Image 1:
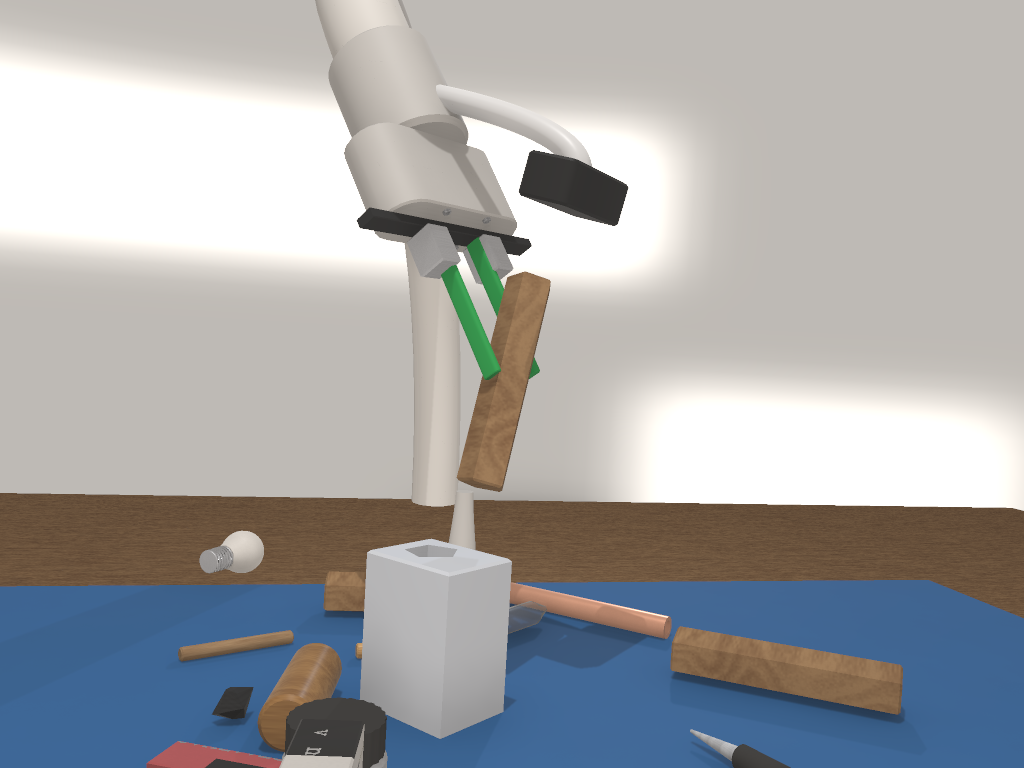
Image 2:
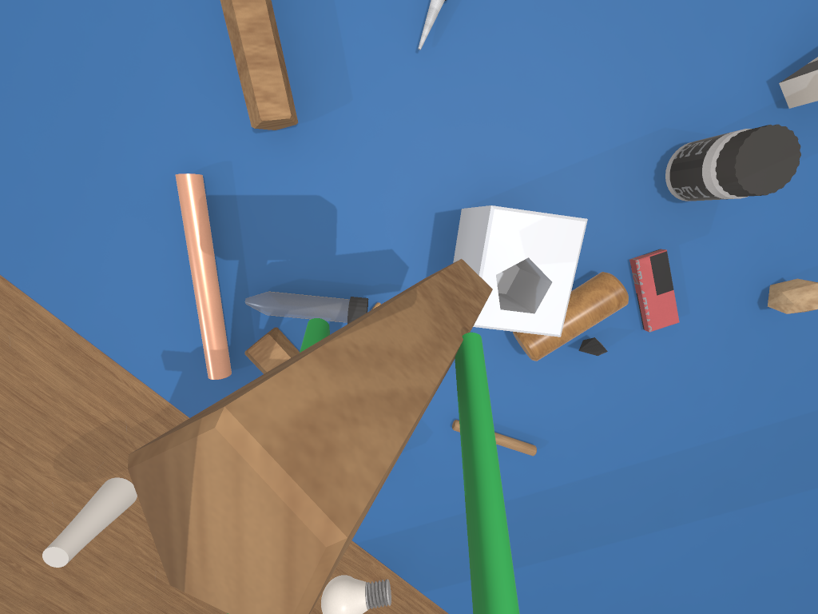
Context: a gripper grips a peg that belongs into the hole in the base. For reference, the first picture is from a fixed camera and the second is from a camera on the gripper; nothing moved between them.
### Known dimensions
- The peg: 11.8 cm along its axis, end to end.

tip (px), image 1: [481, 485]
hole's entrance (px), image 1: [432, 551]
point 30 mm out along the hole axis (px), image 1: [435, 491]
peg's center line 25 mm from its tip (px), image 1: [492, 440]
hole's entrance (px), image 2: [522, 287]
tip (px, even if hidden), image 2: [457, 293]
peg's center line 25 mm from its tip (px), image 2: [442, 309]
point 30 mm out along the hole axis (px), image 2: [547, 301]
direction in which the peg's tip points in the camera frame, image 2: [0.31, -0.23, 0.92]
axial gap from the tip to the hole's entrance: 29.5 mm
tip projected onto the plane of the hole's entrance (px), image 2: [446, 281]
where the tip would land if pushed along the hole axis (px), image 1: [478, 541]

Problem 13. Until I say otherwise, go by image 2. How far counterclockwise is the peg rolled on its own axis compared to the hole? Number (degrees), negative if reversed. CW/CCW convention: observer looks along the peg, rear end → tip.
+1

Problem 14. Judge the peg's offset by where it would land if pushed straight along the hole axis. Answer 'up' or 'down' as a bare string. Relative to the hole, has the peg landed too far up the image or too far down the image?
up

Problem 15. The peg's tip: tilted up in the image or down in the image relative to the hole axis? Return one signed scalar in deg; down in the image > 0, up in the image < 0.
-1

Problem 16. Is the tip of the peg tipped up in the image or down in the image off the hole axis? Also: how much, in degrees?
1 deg up

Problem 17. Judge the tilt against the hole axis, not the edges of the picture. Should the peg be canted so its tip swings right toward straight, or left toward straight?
Left

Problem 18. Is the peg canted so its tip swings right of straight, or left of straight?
Right
